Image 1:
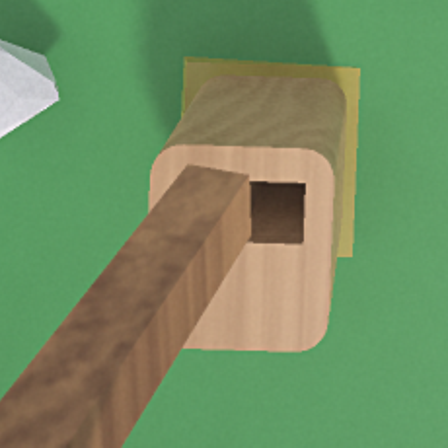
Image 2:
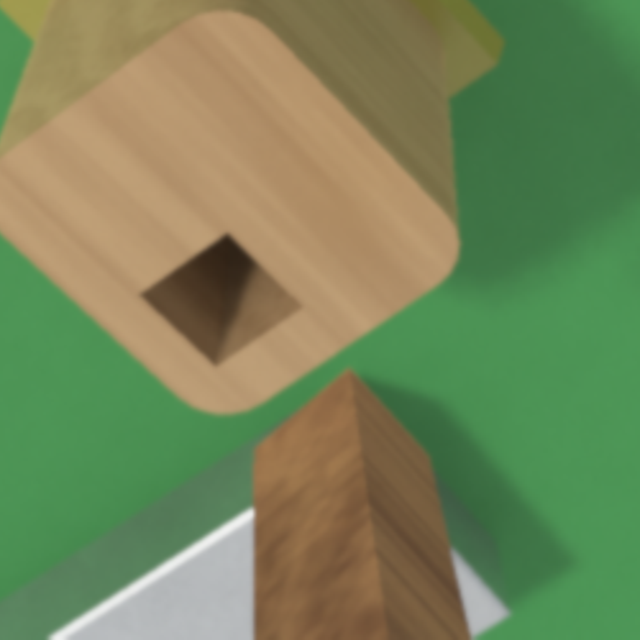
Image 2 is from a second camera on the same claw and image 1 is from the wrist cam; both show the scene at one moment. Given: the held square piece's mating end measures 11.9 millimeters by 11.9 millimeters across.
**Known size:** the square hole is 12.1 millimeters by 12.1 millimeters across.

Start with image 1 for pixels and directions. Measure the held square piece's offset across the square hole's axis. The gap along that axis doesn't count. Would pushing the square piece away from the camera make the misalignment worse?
No
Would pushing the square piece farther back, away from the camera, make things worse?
No
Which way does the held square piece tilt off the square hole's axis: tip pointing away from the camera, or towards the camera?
Towards
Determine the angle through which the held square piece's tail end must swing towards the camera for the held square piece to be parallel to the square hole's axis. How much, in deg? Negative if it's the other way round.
16
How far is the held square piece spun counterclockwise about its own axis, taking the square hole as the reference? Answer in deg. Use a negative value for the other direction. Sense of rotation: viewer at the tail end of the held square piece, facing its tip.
0
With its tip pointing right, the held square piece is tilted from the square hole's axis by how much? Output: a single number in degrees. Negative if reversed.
10
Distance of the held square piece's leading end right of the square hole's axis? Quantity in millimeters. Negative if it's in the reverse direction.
-10
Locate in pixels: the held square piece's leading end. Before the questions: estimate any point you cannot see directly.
x=219, y=199
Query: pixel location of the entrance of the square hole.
x=273, y=212
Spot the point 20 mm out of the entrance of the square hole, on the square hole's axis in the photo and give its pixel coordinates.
x=257, y=268
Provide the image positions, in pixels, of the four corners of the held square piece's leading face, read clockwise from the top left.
x=187, y=163, x=249, y=174, x=251, y=234, x=190, y=223
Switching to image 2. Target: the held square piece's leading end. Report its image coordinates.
x=341, y=452
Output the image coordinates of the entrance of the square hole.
x=221, y=301
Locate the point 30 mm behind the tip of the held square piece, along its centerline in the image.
x=360, y=607
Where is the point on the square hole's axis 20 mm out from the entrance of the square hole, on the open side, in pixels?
x=204, y=432
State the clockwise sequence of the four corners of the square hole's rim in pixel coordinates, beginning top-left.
x=138, y=294, x=227, y=232, x=303, y=307, x=215, y=367
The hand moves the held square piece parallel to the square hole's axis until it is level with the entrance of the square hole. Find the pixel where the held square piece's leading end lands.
x=345, y=330
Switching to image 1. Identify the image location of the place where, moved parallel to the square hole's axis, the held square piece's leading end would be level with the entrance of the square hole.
x=238, y=154
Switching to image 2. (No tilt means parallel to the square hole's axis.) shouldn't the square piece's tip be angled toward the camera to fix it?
yes
